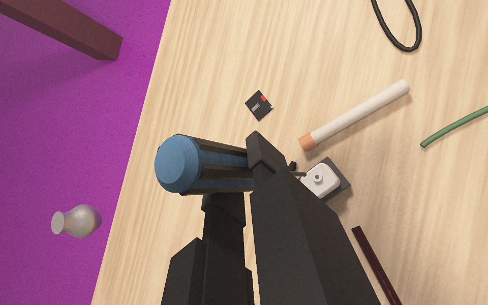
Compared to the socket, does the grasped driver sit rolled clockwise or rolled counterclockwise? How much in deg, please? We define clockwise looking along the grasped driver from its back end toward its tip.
Hard to tell from this view: somewhere between 17° clockwise and 44° counterclockwise. I'd look again from closer, or from another side.
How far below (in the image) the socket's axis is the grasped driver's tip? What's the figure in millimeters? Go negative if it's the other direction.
+1
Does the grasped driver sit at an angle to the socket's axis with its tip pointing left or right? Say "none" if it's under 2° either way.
none
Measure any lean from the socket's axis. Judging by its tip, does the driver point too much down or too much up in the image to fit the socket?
up
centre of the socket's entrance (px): (317, 177)
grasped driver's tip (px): (304, 174)
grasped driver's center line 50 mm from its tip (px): (281, 172)
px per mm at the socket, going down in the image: 1.1
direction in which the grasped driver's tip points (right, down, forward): [0.48, 0.09, 0.87]
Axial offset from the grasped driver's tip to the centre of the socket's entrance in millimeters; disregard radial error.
Unclear when looking along the axis: probably 27 to 54 mm. A look from the side would help.
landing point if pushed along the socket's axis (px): (317, 178)
